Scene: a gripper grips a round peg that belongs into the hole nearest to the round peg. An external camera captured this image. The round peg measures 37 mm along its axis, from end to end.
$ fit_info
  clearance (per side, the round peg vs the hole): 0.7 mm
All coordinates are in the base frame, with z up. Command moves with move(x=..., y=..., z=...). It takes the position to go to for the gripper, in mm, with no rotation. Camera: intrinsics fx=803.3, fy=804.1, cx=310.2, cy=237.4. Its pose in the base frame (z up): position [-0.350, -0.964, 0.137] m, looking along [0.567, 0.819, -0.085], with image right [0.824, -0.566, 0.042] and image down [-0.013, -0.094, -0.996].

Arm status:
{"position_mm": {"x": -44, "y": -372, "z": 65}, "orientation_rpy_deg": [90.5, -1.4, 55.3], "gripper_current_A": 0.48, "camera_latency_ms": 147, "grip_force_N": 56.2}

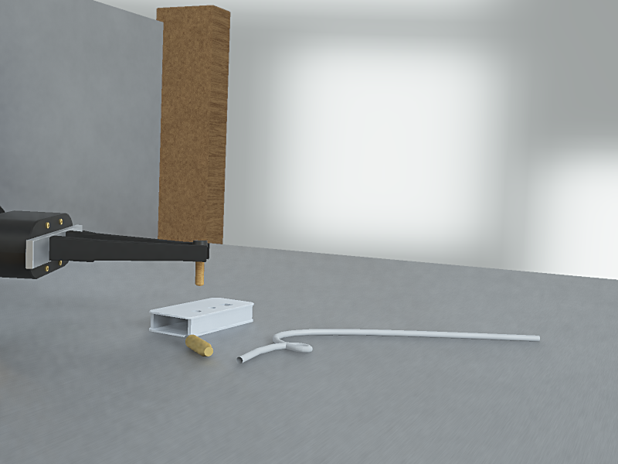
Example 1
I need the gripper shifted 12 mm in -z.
move(x=-44, y=-372, z=53)
